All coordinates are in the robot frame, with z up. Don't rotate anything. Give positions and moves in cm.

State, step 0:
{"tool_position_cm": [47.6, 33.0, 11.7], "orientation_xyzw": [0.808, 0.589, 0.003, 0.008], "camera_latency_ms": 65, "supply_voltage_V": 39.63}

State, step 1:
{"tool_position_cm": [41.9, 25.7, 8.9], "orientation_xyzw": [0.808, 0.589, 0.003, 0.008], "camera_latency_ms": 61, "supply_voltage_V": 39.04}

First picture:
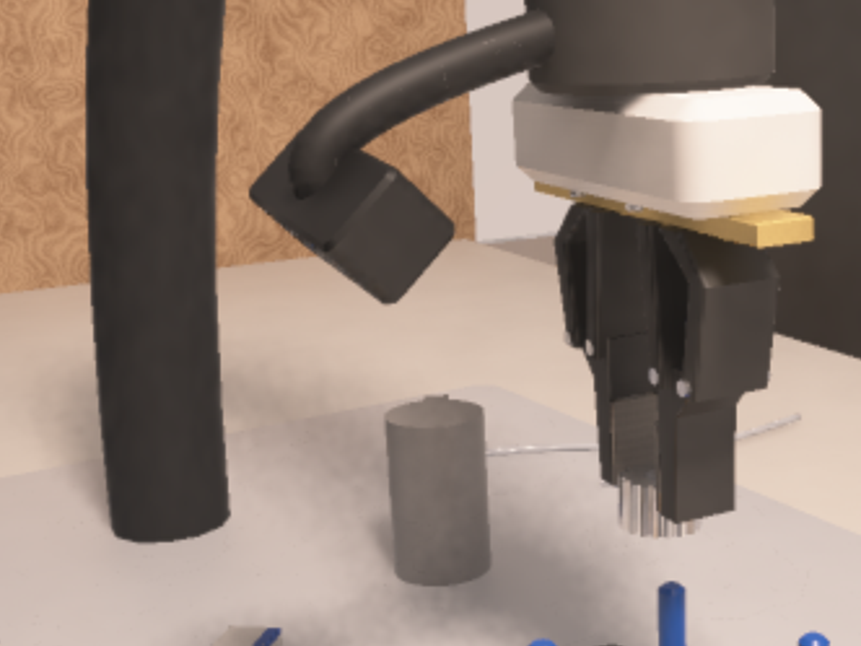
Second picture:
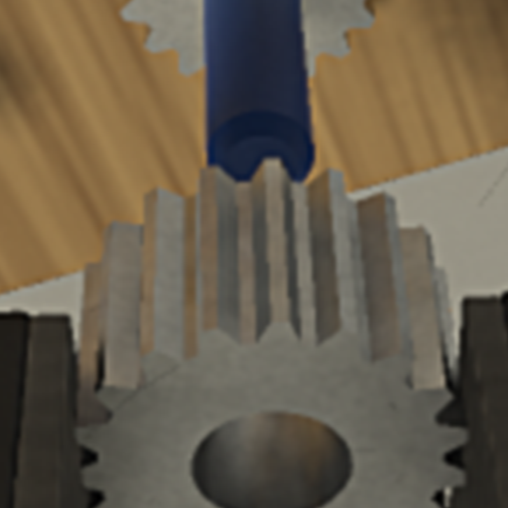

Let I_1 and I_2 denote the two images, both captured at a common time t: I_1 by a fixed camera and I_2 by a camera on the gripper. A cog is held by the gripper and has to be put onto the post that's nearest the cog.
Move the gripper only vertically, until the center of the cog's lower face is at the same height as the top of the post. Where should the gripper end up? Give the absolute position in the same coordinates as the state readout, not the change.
[41.9, 25.7, 6.9]
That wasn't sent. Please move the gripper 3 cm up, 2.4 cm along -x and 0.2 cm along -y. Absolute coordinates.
[39.5, 25.5, 11.9]
